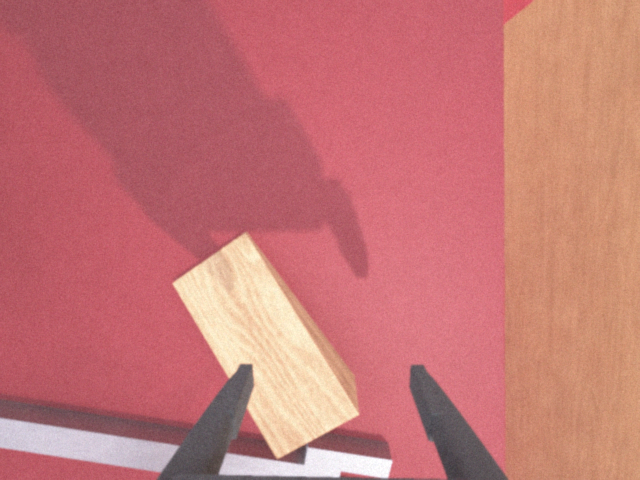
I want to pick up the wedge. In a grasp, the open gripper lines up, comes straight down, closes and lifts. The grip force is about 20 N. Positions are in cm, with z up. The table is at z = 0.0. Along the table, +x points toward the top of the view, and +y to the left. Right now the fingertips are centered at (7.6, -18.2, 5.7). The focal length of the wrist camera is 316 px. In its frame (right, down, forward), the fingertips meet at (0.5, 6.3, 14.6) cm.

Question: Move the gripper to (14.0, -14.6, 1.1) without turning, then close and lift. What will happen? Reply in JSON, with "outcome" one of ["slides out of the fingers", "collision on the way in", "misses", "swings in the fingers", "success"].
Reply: {"outcome": "misses"}

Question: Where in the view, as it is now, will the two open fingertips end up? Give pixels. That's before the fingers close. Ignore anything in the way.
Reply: (203, 221) and (331, 220)

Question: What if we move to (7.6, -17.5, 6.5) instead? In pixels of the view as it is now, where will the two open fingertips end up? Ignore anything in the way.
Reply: (234, 385) and (398, 387)

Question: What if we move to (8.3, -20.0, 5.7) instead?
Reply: (291, 363) and (449, 364)
